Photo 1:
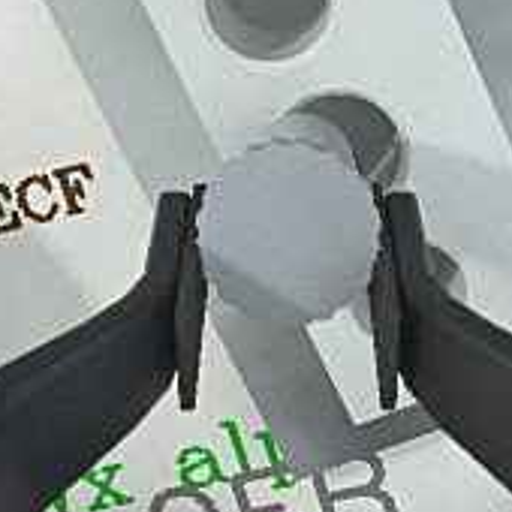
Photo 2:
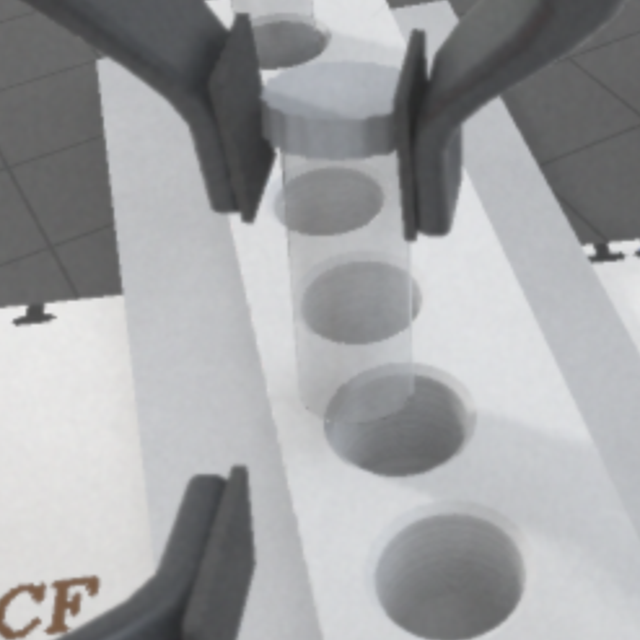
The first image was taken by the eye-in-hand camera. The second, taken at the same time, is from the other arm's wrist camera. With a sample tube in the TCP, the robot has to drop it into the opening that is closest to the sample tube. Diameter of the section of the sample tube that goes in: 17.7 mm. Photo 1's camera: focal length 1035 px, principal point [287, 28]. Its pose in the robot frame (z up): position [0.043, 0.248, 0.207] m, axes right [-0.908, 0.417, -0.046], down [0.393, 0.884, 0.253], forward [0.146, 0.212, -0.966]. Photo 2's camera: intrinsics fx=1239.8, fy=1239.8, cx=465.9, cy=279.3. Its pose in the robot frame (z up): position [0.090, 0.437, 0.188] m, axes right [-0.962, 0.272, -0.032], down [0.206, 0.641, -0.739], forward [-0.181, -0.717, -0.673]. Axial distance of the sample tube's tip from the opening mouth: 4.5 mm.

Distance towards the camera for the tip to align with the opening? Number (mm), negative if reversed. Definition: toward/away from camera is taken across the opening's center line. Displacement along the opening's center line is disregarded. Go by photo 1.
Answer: 0.2
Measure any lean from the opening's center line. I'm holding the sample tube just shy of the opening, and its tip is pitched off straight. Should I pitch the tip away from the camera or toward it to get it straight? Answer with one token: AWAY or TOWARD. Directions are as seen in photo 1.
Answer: TOWARD
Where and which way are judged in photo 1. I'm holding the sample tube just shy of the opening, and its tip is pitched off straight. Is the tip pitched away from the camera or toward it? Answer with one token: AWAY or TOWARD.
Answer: AWAY
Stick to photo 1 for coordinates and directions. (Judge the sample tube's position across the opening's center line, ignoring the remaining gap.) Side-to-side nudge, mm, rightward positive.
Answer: 6.6 mm
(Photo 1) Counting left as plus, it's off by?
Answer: 6.6 mm
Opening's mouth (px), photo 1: [340, 155]
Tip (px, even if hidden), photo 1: [300, 165]
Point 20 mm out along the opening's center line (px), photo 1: [340, 204]
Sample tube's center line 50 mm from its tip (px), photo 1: [287, 235]
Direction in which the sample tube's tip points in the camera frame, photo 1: [0.04, -0.03, 1.00]
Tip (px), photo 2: [356, 394]
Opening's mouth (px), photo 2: [400, 417]
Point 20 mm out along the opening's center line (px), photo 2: [391, 326]
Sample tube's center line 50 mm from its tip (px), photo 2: [342, 89]
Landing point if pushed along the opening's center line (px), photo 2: [359, 413]
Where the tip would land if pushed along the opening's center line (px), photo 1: [301, 155]
